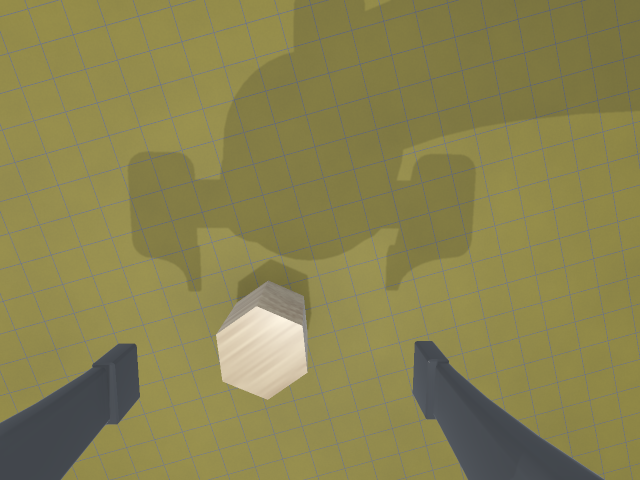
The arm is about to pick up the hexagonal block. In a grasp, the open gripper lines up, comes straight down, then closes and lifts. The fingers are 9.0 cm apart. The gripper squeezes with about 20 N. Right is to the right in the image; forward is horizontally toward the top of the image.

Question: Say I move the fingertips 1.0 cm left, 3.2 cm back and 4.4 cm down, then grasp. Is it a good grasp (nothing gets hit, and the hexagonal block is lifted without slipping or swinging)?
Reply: No

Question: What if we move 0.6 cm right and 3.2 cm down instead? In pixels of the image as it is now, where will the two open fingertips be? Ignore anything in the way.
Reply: (190, 331) and (405, 329)

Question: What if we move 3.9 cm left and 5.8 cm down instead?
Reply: (113, 312) and (300, 311)
